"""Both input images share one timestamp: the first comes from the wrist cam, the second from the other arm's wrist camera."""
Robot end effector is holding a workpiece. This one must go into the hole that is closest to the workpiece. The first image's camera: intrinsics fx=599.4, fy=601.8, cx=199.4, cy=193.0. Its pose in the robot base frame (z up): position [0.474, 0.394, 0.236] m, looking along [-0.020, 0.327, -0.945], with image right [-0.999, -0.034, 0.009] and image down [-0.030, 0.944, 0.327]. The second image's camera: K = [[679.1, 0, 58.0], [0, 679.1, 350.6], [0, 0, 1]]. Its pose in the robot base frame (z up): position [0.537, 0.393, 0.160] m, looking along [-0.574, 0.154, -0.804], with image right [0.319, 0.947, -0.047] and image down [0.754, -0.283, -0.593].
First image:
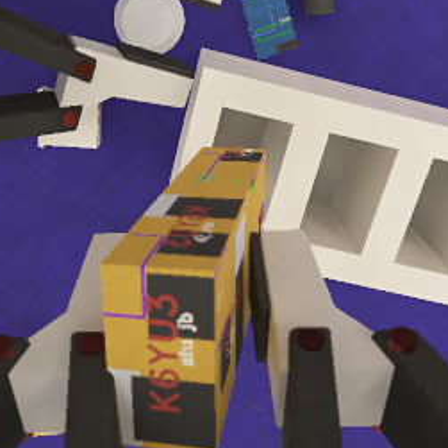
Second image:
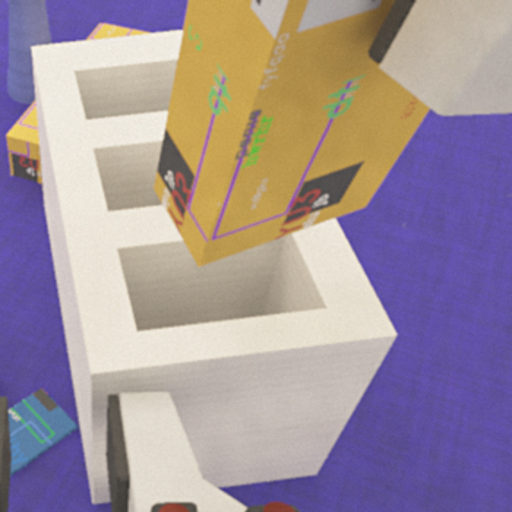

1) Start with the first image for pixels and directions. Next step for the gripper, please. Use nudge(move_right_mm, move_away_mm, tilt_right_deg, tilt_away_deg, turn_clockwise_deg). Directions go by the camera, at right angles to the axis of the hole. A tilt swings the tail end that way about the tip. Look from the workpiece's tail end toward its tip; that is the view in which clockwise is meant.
nudge(4.5, -0.9, 11, 5, 15)
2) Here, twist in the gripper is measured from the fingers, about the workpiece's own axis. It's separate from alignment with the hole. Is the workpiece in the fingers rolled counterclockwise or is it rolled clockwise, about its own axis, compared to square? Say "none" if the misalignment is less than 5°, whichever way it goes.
none
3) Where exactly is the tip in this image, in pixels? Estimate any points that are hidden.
[233, 203]
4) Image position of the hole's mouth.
[242, 172]
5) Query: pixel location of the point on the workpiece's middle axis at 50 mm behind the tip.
[198, 280]
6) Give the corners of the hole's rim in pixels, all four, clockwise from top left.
[222, 106], [294, 123], [261, 233], [193, 218]
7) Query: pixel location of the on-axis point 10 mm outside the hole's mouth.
[245, 182]
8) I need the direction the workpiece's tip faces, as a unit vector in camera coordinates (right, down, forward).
[0.19, -0.29, 0.94]
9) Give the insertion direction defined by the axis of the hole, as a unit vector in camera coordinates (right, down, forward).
[-0.01, -0.33, 0.94]
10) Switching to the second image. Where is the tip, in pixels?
[258, 197]
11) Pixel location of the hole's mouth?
[217, 276]
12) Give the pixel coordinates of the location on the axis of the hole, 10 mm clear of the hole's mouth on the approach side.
[224, 240]
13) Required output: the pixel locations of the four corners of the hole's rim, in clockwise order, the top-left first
[116, 248], [289, 227], [327, 308], [136, 331]
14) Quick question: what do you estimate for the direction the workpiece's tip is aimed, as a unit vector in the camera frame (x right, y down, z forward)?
[0.01, 0.42, 0.91]
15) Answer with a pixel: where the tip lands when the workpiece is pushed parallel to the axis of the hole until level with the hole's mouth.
[236, 288]
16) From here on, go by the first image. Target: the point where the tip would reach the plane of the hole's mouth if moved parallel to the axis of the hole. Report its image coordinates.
[228, 178]
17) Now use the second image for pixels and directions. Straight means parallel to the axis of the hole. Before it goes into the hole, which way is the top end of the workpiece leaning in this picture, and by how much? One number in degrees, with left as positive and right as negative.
-5.5°
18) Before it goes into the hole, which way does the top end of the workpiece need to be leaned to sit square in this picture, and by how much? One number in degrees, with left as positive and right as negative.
5.5°
